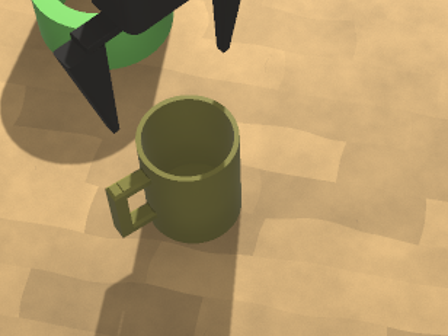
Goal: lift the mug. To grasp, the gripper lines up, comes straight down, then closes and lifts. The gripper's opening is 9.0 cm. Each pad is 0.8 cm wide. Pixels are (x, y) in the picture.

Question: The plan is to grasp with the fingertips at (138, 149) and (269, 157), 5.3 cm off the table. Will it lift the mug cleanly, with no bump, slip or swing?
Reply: Yes
